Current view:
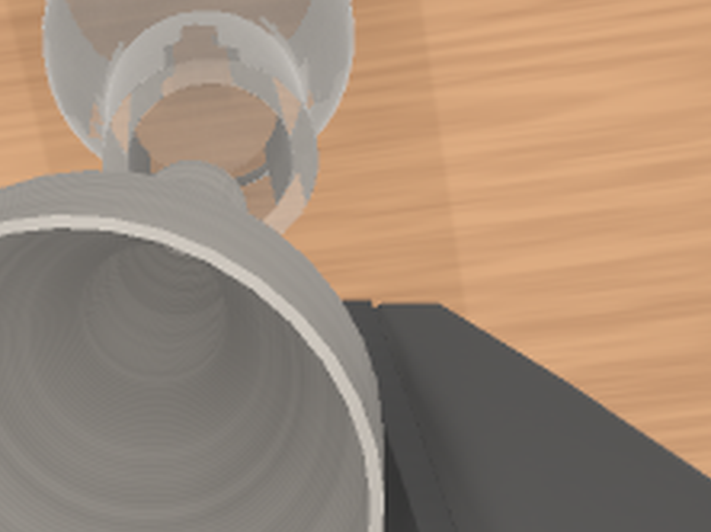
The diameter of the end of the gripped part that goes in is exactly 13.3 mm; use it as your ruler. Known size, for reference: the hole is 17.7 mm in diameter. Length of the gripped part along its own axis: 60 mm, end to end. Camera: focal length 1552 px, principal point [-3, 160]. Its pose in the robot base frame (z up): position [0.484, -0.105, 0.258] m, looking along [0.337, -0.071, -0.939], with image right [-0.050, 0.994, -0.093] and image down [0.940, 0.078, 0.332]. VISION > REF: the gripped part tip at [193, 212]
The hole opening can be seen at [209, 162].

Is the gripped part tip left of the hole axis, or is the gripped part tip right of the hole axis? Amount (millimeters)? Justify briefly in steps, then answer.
Leading end at [193, 212], hole at [209, 162]
Gap along the axis ≈ 14.9 mm
Pushed straight in, it lands at [189, 161]
Its miss has a component of 19.6 px left
Scale that way ≈ 9.36 px/mm
Offset = 19.6 / 9.36 = 2.1 mm
=> 2.1 mm left

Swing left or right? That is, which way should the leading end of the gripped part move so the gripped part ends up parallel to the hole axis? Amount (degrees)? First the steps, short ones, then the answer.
Leading end at [193, 212]
50 mm back along its center line: [110, 425]
If it were straight, that would be at [211, 477]
The difference has a component of 95.8 px left
At about 14.64 px/mm, that's 95.8 / 14.64 = 6.5 mm
Its tail end leans asin(6.5 / 50) = 7° that way, so its leading end points right
=> 7 deg left

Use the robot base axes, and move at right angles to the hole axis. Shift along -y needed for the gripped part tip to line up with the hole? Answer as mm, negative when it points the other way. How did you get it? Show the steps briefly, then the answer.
Move right ≈ 2.1 mm, along [-0.17, 0.98, 0.00]
Move farther from the camera ≈ 0.2 mm, along [0.98, 0.17, 0.00]
y: 2.1 × 0.98 + 0.2 × 0.17 = 2.1 mm
=> -2.1

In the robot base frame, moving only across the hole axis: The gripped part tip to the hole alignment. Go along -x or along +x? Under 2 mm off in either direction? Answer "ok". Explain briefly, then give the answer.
Move right ≈ 2.1 mm, along [-0.17, 0.98, 0.00]
Move farther from the camera ≈ 0.2 mm, along [0.98, 0.17, 0.00]
x: 2.1 × -0.17 + 0.2 × 0.98 = -0.2 mm
=> ok

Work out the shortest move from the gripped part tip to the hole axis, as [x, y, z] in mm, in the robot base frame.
[-0.1, 2.1, 0.0]

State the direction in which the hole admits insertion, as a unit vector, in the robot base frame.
[0.00, 0.00, -1.00]

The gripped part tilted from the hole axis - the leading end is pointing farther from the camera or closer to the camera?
farther

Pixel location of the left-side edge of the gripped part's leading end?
[140, 214]

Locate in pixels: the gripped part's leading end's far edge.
[197, 263]

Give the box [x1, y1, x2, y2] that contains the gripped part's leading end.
[139, 160, 247, 262]

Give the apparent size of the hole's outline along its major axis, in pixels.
165

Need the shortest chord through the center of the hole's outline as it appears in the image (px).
153

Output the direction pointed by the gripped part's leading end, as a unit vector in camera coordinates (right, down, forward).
[0.23, -0.26, 0.94]

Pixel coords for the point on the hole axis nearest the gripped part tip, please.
[214, 212]
